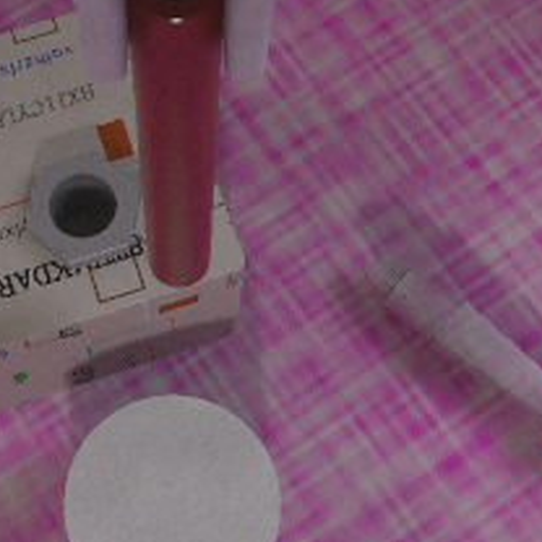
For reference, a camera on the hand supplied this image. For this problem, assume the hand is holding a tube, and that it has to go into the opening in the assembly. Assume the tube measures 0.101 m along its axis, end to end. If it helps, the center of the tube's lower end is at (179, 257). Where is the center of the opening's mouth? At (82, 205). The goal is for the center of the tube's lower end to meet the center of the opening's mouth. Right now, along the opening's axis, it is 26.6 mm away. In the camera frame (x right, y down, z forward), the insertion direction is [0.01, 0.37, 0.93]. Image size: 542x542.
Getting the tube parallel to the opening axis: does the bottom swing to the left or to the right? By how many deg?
0.0 degrees

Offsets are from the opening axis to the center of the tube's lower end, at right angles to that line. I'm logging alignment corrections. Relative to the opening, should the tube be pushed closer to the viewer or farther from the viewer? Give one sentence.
It should be pushed farther from the viewer.
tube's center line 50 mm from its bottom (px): (177, 150)
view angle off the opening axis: 19.1 degrees
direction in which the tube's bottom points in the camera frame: [0.01, 0.37, 0.93]
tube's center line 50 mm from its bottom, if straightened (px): (177, 150)
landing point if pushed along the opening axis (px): (179, 299)
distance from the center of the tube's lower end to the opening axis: 25.6 mm
